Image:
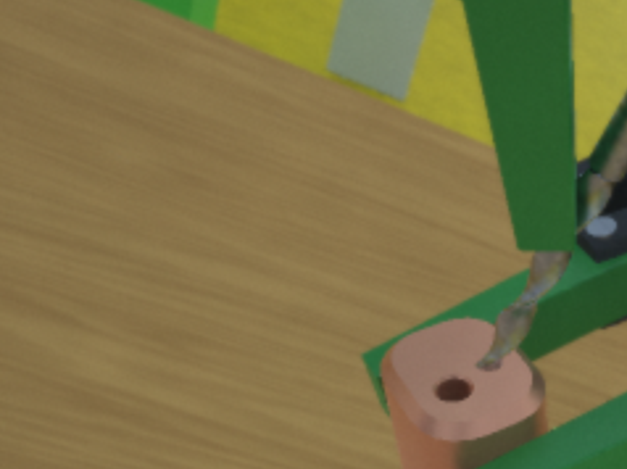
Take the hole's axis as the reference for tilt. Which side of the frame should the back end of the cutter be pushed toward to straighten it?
Left
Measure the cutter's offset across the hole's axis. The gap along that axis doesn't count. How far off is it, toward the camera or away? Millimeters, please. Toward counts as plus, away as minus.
+2.7 mm
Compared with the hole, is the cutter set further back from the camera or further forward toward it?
Further forward
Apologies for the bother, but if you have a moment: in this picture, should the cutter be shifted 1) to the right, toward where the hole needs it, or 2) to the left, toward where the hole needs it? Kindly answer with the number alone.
2
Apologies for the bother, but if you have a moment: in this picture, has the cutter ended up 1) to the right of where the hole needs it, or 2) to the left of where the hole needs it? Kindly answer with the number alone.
1
